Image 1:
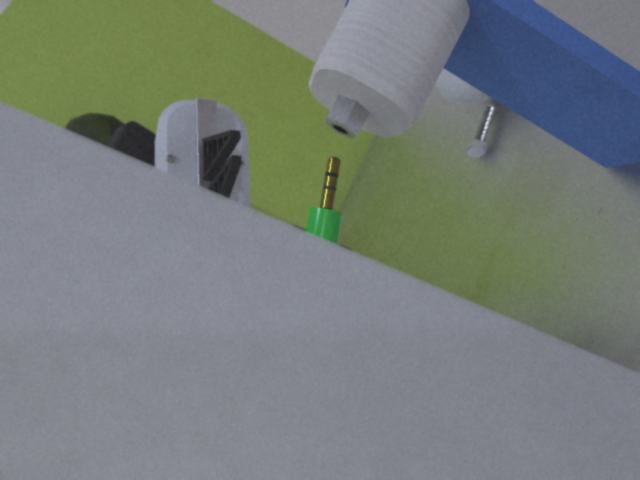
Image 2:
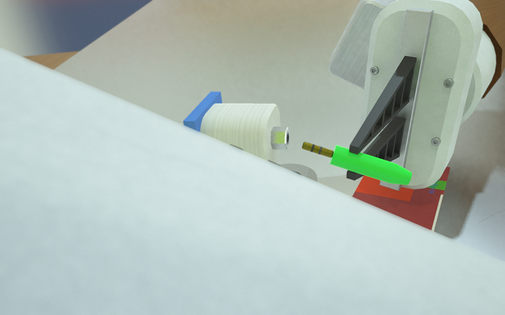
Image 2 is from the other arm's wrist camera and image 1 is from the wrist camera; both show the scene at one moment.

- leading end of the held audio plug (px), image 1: [334, 157]
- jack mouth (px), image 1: [340, 129]
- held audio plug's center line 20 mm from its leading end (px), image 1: [322, 232]
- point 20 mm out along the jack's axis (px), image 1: [304, 197]
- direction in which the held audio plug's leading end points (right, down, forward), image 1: [0.16, -0.99, 0.01]
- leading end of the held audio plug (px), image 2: [302, 144]
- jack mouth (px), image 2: [287, 138]
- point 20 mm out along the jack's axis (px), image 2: [332, 139]
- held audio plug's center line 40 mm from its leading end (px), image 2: [390, 172]
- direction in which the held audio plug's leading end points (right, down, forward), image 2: [-0.95, -0.31, 0.10]
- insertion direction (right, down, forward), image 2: [-0.96, -0.04, 0.27]
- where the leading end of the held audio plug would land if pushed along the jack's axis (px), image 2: [287, 144]
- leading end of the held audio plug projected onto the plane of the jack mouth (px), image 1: [346, 135]

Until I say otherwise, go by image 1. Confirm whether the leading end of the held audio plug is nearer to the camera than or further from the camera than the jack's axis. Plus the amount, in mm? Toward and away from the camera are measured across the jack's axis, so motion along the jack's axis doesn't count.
further, 1.8 mm
